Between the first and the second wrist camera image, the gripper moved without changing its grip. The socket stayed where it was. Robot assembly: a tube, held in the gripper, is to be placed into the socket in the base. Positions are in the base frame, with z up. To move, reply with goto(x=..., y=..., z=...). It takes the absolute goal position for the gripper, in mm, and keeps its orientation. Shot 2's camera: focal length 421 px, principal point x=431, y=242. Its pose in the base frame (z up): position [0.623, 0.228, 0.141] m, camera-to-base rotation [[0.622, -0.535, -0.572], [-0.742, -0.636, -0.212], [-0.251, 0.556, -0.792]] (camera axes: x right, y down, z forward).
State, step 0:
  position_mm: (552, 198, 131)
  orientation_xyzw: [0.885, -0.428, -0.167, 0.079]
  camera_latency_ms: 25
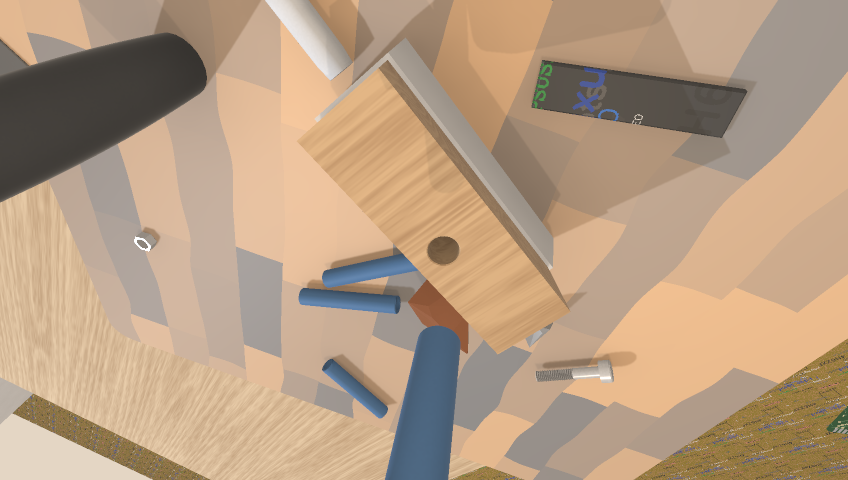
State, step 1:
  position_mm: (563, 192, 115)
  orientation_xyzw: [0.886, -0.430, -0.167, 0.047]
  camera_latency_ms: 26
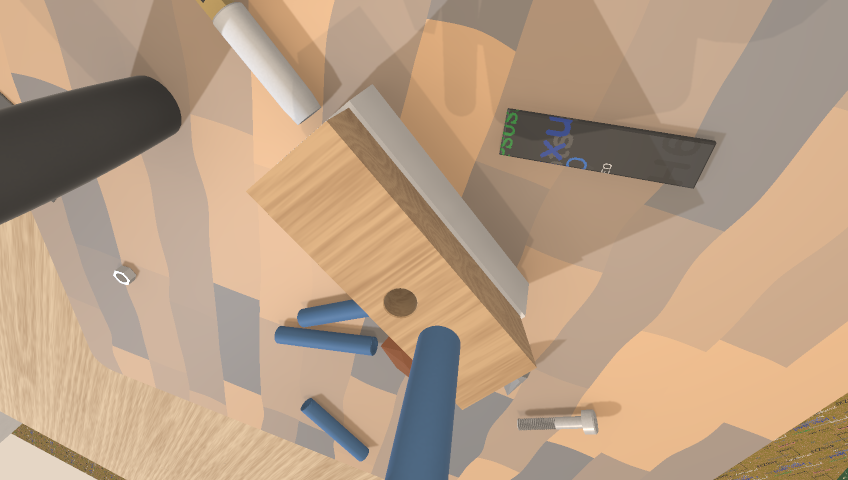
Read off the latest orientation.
[0.886, -0.430, -0.167, 0.047]
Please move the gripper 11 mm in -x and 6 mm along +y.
goto(x=552, y=198, z=115)
